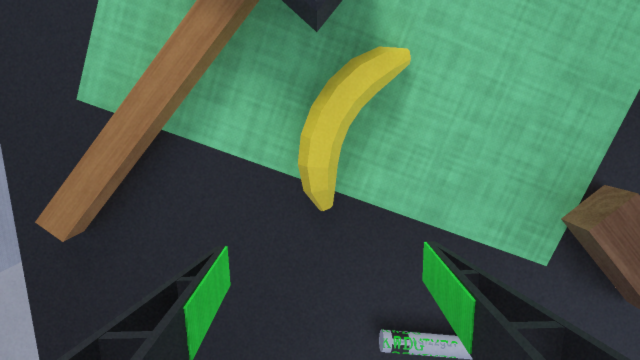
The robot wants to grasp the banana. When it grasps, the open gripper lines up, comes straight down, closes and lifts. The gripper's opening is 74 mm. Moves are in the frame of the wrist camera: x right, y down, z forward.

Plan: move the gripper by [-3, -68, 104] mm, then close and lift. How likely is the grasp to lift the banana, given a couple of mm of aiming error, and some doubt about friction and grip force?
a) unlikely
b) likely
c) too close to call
b

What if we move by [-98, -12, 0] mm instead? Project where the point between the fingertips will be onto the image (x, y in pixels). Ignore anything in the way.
[67, 233]

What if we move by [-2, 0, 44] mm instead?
[320, 242]

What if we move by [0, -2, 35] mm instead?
[324, 241]
